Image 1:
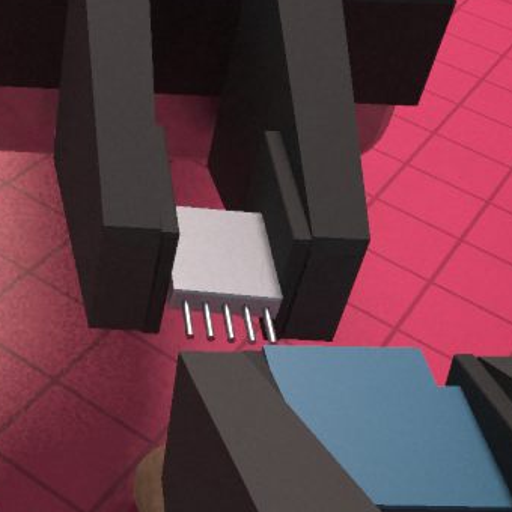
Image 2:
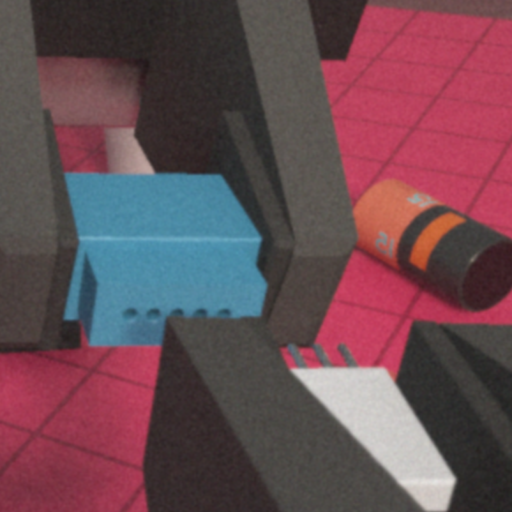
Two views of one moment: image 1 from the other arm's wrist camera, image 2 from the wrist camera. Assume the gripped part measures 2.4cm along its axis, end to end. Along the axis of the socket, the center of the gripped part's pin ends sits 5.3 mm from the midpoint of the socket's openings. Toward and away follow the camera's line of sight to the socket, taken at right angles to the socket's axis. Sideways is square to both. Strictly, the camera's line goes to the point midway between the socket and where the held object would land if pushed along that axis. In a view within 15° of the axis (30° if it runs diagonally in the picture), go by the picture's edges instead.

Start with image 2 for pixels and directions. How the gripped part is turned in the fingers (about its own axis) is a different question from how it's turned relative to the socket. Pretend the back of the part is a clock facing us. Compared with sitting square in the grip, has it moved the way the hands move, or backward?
It has moved backward, 3°.
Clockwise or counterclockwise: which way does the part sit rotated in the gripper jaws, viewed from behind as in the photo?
Counterclockwise
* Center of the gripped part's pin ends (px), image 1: (231, 340)
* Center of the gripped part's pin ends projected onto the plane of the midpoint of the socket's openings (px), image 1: (239, 371)
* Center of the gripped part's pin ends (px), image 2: (292, 347)
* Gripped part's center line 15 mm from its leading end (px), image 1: (217, 260)
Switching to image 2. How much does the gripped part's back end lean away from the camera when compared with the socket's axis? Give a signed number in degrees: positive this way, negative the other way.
-2
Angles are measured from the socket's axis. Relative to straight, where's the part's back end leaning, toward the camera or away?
It's leaning toward the camera.
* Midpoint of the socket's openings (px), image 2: (176, 315)
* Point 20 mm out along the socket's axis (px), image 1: (294, 262)
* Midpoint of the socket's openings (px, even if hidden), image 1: (332, 370)
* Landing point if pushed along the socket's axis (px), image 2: (275, 320)
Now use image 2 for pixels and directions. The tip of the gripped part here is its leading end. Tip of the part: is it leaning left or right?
Right.
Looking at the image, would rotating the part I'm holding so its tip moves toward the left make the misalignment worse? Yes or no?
No
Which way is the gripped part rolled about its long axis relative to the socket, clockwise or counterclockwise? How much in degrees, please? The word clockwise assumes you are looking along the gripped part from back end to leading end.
3° counterclockwise
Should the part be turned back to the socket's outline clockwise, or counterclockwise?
clockwise
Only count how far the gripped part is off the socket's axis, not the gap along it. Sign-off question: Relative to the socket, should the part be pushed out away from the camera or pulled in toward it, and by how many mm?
In toward the camera, 6.2 mm
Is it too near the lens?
No
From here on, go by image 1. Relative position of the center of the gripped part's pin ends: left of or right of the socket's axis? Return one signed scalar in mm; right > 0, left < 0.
-10.1
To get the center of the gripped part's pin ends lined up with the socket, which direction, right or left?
Right
